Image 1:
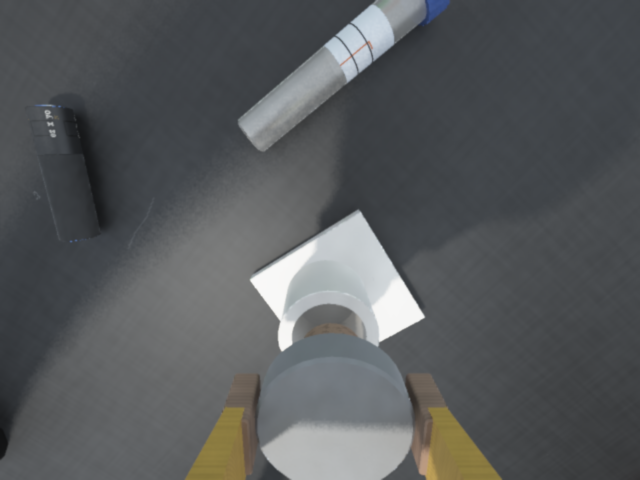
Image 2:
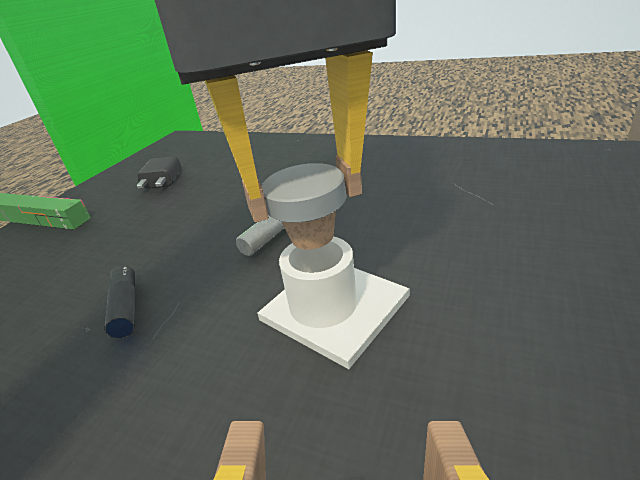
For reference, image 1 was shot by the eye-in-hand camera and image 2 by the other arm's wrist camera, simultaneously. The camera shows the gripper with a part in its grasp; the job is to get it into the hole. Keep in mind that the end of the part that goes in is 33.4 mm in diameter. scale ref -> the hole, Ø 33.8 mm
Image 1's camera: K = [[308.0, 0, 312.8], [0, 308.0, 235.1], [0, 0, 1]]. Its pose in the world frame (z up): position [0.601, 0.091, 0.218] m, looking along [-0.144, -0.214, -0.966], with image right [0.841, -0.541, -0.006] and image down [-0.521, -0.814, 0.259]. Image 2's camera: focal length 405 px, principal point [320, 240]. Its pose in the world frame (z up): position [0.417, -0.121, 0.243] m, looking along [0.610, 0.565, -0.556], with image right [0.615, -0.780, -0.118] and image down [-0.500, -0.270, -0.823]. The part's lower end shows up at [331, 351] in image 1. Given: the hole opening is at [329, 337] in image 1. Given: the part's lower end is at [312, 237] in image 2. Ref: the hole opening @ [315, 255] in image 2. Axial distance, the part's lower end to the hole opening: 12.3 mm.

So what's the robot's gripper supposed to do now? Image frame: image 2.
Move the part 2 mm nearer to the camera. Then push it straight in.
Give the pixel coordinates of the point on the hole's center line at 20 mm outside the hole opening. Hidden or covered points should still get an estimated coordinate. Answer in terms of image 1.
[331, 367]
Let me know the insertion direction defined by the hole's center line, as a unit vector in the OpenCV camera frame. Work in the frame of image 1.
[0.01, -0.26, 0.97]
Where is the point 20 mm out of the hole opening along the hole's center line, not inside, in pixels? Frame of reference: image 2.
[311, 228]
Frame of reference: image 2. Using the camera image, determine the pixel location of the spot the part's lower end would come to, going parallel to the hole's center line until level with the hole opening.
[315, 253]
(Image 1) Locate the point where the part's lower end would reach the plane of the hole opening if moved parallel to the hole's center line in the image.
[329, 334]
